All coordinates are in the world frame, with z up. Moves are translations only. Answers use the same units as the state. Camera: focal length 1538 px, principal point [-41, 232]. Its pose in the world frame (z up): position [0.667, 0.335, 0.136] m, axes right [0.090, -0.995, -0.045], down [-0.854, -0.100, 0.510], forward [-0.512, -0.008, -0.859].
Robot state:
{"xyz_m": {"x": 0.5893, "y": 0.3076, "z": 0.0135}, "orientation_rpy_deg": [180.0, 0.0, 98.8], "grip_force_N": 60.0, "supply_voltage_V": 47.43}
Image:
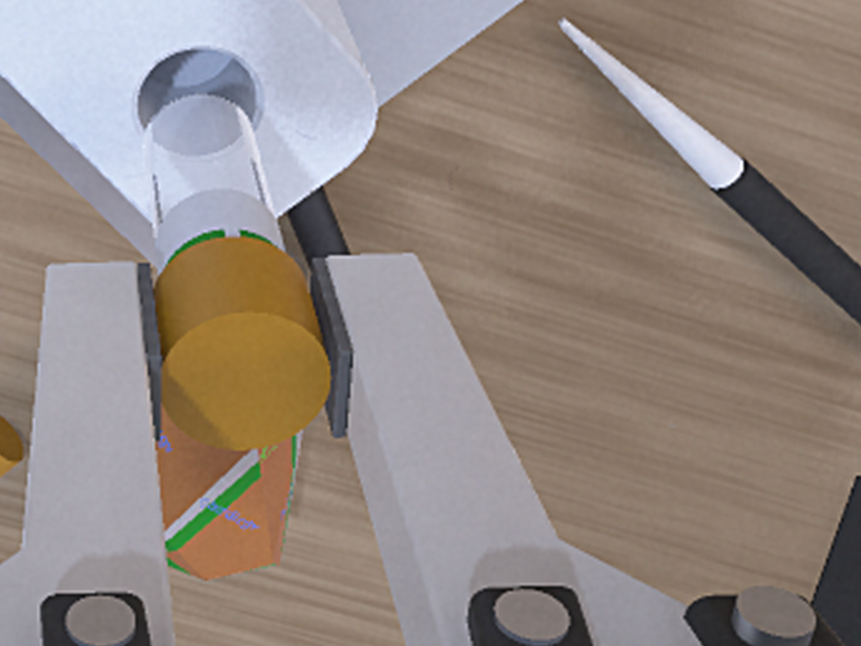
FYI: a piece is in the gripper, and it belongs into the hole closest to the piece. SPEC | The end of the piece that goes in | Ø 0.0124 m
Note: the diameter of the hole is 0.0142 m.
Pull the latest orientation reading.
[180.0, 0.0, 98.8]
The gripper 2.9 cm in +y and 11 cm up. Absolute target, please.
{"x": 0.5893, "y": 0.3366, "z": 0.1235}
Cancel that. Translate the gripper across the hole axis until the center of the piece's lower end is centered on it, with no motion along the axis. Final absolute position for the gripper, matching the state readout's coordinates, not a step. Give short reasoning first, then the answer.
Now at {"x": 0.5893, "y": 0.3076, "z": 0.0135}
Move by {"x": -0.0001, "y": -0.0008, "z": 0.0000}
x: 0.5893 - 0.0001 = 0.5892
y: 0.3076 - 0.0008 = 0.3068
z: 0.0135 + 0.0000 = 0.0135
=> {"x": 0.5892, "y": 0.3068, "z": 0.0135}
